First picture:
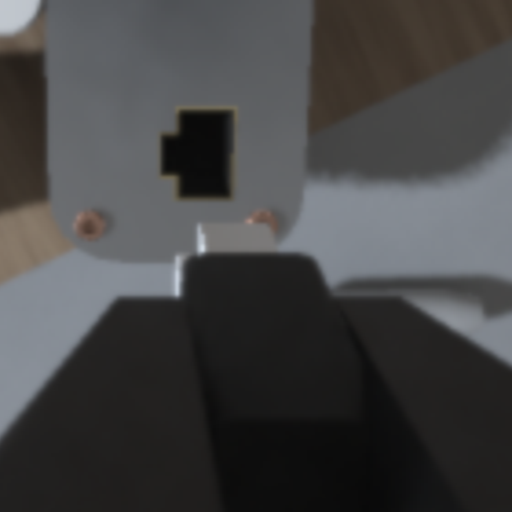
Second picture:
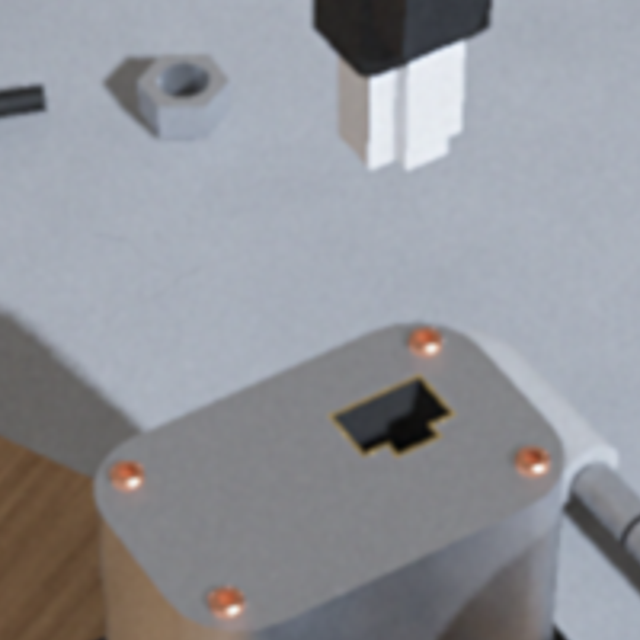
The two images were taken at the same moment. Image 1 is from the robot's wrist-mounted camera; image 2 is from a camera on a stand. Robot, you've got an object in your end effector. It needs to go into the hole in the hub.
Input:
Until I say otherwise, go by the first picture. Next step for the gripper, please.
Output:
It's lined up and straight, so push it straight in.
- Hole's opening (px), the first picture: (205, 154)
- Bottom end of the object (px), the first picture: (232, 278)
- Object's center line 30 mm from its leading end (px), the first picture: (267, 426)
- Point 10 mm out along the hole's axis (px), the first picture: (210, 176)
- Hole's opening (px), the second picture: (391, 415)
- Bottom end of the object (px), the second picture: (399, 134)
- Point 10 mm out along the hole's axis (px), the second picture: (392, 356)
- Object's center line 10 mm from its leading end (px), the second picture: (400, 64)
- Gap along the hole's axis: 44.7 mm
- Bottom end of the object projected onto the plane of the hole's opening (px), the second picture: (394, 416)
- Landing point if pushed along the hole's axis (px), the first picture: (203, 156)
